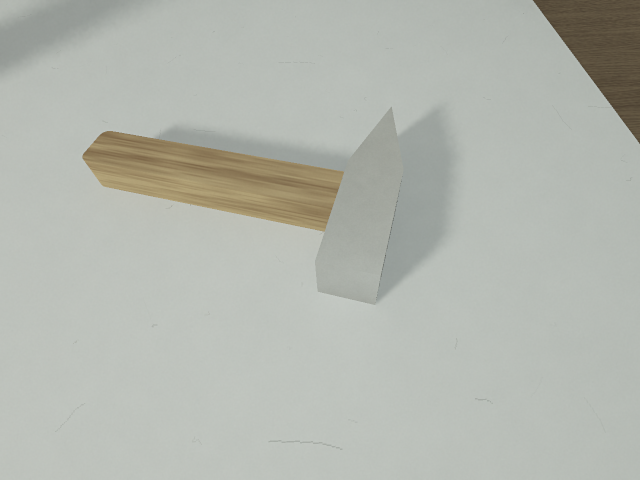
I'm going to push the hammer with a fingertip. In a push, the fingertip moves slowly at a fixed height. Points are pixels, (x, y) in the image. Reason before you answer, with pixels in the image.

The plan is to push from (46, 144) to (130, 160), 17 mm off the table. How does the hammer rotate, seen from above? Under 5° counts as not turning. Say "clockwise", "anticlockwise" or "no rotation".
Center of mass: (353, 206)
Looking along the push, its line passes 1 mm left of the center of mass.
That leaves almost no lever to turn it.
Answer: no rotation
